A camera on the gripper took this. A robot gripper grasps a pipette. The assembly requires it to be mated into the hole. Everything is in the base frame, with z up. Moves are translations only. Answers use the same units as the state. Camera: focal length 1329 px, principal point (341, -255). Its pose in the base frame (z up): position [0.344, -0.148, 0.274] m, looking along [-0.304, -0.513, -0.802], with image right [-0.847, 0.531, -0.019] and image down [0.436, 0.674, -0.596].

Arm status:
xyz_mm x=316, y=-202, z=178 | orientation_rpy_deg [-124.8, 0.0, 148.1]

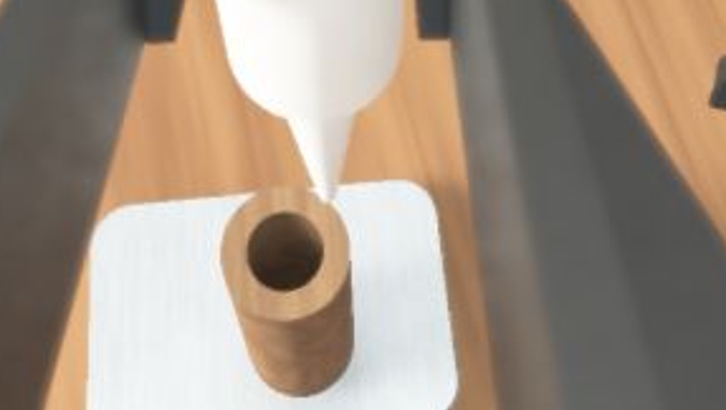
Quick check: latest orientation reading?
[-124.8, 0.0, 148.1]
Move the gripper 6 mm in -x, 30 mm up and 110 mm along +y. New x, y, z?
x=310, y=-92, z=208
